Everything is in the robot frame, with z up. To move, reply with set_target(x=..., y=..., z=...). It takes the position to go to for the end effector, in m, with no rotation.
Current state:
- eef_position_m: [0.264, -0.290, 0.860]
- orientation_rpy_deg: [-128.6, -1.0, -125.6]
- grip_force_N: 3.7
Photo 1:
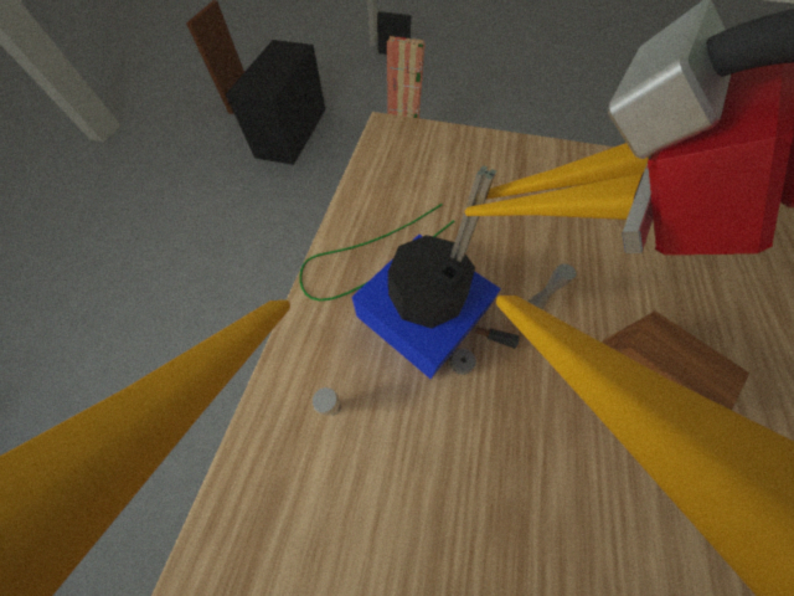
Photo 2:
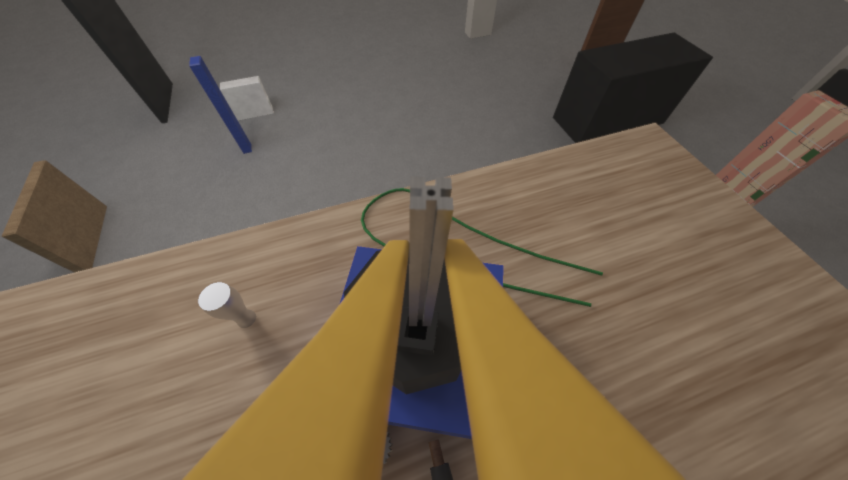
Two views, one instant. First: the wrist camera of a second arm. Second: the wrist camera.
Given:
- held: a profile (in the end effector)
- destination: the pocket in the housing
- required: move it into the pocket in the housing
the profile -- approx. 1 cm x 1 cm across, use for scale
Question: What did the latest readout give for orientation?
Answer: [-128.6, -1.0, -125.6]

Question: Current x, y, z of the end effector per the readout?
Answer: [0.264, -0.290, 0.860]

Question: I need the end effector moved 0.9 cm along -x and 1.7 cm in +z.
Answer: set_target(x=0.255, y=-0.290, z=0.877)
